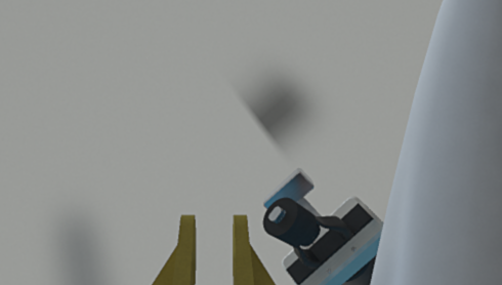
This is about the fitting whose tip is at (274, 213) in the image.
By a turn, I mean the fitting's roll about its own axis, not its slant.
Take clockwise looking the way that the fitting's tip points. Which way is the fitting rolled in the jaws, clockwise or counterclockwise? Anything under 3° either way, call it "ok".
Clockwise
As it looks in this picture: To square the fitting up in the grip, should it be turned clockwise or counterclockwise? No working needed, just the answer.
Clockwise
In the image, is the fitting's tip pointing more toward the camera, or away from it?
Toward
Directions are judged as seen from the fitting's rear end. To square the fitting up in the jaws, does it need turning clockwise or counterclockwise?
Counterclockwise
